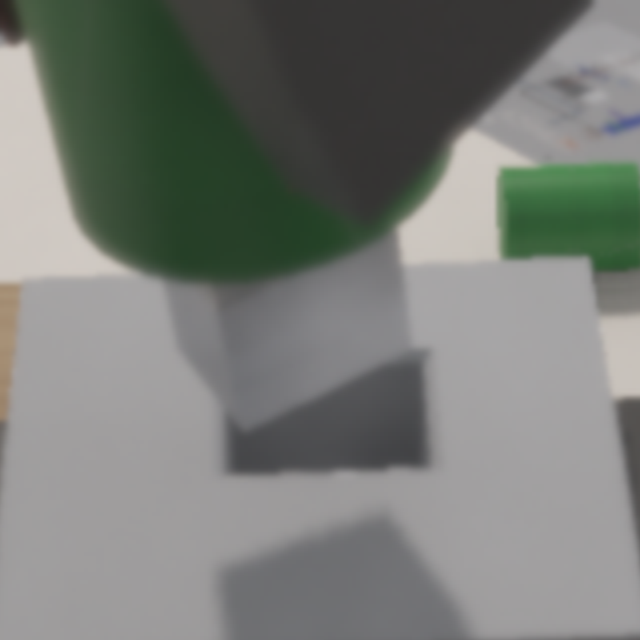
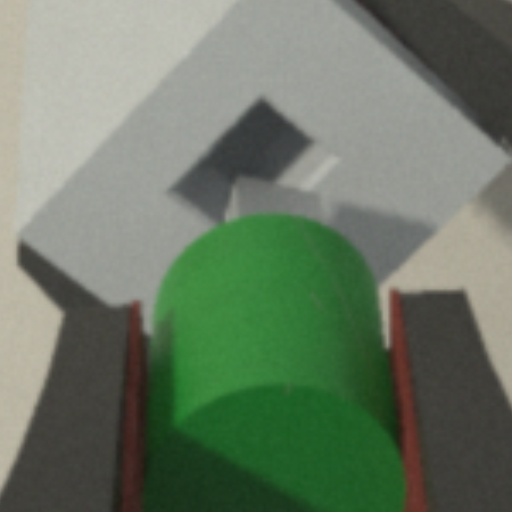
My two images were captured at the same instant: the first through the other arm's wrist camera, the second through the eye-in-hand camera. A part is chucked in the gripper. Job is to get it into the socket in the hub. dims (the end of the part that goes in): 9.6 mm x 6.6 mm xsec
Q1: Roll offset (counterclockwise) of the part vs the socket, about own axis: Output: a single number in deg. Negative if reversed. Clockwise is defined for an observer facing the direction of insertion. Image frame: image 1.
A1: 28
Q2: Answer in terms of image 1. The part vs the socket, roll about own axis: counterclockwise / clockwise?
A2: Counterclockwise
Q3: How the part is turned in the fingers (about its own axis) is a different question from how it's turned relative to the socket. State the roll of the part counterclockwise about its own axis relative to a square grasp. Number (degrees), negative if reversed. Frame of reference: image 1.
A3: -17
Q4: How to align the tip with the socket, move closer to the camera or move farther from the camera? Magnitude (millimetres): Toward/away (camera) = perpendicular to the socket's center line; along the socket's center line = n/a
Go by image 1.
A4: Farther, 1.7 mm
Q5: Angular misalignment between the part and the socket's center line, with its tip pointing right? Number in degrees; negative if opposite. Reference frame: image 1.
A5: 5
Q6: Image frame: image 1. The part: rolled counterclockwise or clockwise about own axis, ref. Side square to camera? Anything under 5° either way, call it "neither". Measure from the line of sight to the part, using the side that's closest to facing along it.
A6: Counterclockwise
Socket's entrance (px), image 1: (326, 411)
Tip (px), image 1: (295, 354)
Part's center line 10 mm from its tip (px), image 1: (269, 199)
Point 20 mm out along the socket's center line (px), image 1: (315, 107)
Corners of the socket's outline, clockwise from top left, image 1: (224, 362), (423, 355), (433, 462), (223, 470)
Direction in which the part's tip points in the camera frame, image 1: [0.11, 0.71, 0.70]
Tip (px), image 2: (262, 233)
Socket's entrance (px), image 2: (252, 175)
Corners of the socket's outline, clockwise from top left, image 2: (263, 100), (332, 158), (242, 247), (173, 192)
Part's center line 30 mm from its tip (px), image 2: (272, 468)
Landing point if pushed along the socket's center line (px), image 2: (256, 200)
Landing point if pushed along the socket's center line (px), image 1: (299, 436)
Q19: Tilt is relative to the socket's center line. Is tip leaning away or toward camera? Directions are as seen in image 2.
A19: toward
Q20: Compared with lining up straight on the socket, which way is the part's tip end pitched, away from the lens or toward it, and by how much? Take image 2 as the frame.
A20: Toward the lens, 2°
